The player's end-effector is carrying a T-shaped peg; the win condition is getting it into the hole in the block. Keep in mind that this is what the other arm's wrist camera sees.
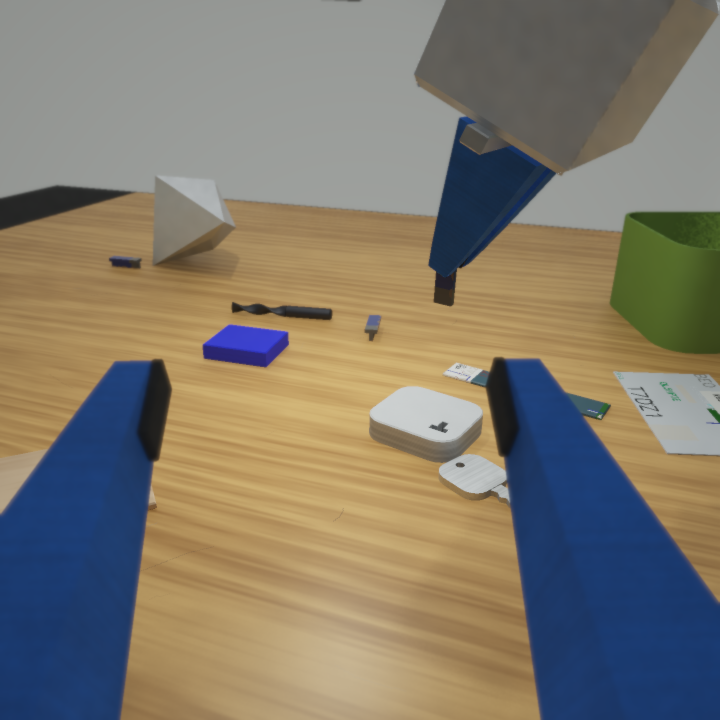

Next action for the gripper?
Tilt the T-shaped peg's top 2° away from the viewer, pivoting on its bottom. Turn it 2° clockwise, as seen from its top. Shift the T-shaped peg 0.0016 m to the right. Then slide it straight in.
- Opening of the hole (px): (441, 426)
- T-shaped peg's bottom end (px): (446, 301)
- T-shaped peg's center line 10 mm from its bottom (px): (448, 279)
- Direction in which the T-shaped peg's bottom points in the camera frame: [-0.02, 0.89, 0.46]
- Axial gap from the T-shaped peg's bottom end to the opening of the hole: 0.0605 m
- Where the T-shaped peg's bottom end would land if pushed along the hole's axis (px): (437, 426)
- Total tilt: 2°
